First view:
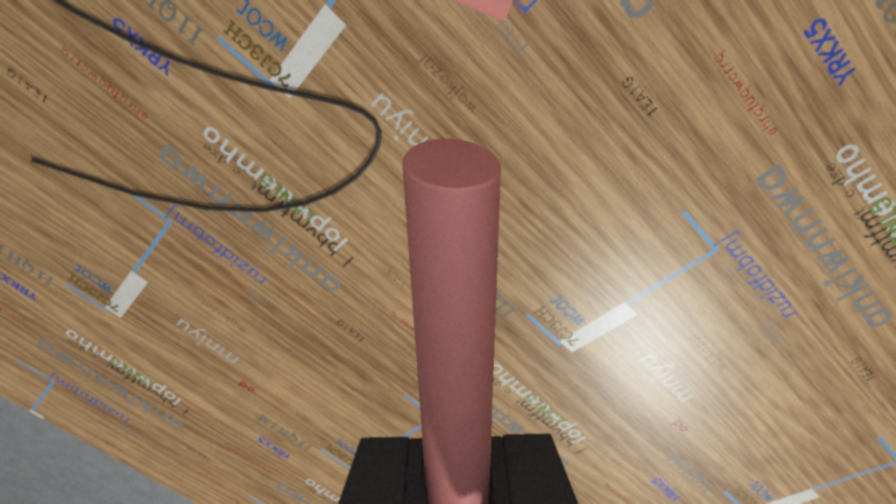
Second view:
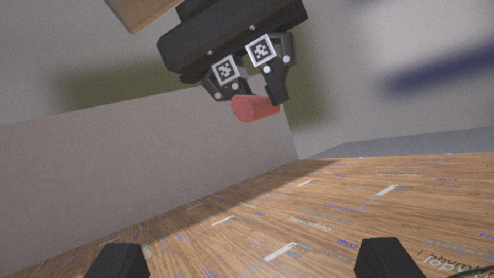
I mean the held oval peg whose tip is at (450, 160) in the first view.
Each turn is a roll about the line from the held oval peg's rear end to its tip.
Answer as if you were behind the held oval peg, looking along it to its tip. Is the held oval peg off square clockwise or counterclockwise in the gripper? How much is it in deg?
Clockwise, 9°

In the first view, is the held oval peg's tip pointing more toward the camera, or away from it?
Toward
